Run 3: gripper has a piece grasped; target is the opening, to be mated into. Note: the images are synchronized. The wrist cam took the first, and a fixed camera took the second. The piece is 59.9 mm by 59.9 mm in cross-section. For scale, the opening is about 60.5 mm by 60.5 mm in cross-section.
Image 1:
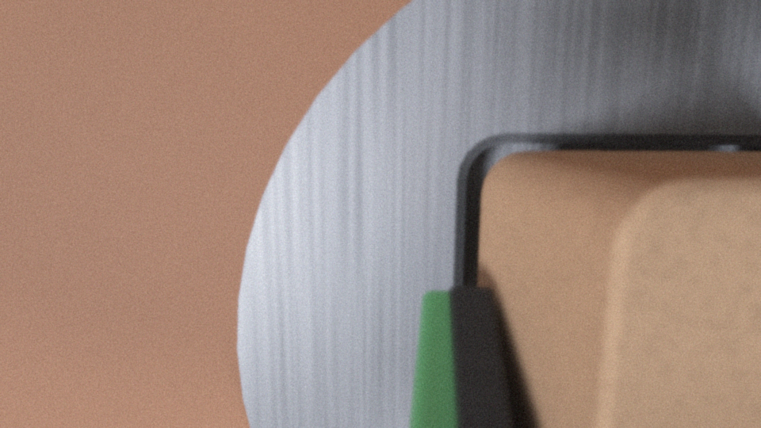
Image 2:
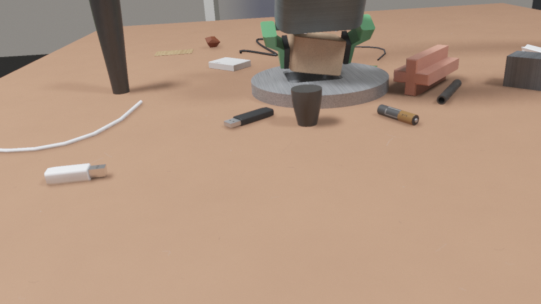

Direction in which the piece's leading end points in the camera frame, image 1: [-0.12, -0.18, 0.98]
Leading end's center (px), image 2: [311, 68]
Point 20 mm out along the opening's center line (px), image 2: [311, 58]
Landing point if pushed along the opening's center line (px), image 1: [624, 308]
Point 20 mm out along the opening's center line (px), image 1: [676, 354]
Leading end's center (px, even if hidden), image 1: [641, 324]
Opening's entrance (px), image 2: [311, 74]
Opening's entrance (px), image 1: [625, 307]
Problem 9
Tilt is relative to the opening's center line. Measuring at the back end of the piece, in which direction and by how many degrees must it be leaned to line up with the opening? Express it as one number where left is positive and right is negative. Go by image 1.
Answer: +10°
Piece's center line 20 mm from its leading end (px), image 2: [314, 51]
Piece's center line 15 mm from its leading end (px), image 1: [702, 362]
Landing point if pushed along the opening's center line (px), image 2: [311, 74]
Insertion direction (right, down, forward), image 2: [0.05, 0.92, 0.39]
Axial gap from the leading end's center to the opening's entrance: 7.6 mm
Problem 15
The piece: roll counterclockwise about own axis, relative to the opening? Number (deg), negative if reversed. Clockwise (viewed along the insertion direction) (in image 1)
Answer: 0
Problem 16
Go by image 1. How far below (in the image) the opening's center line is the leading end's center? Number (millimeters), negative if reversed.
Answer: 0.2
